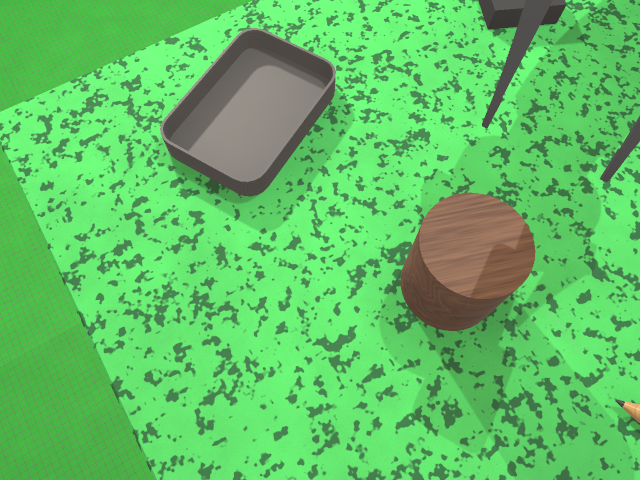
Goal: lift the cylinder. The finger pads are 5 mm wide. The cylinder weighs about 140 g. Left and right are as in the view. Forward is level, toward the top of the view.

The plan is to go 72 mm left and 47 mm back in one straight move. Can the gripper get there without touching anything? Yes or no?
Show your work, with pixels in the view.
Path of the gripper's tip: (542, 153) to (407, 237)
Height above the table: 112 mm to 112 mm
Nothing is in the way.
Answer: Yes
